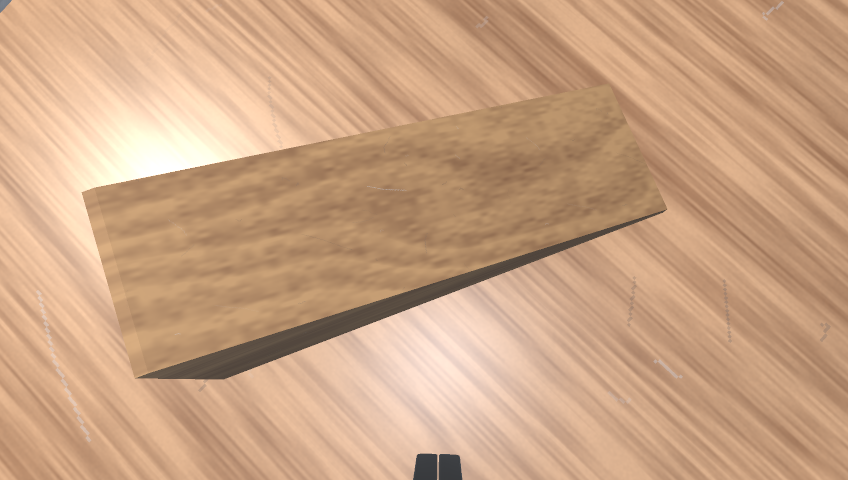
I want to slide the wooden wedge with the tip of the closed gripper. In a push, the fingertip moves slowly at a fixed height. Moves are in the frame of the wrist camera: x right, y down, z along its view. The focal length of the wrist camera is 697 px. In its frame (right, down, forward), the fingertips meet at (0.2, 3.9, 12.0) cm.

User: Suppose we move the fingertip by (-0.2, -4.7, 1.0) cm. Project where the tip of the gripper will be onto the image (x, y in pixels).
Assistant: (427, 200)

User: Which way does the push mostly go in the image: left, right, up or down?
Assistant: up

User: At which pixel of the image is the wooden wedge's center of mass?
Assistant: (350, 238)

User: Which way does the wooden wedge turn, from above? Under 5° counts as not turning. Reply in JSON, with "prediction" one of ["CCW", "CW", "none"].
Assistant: {"prediction": "CCW"}

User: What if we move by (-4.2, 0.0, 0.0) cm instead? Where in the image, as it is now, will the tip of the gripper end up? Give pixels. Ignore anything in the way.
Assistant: (196, 469)

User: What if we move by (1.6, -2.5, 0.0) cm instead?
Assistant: (533, 326)

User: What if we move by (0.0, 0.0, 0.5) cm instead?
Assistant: (437, 459)

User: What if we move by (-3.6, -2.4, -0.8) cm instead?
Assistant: (215, 338)
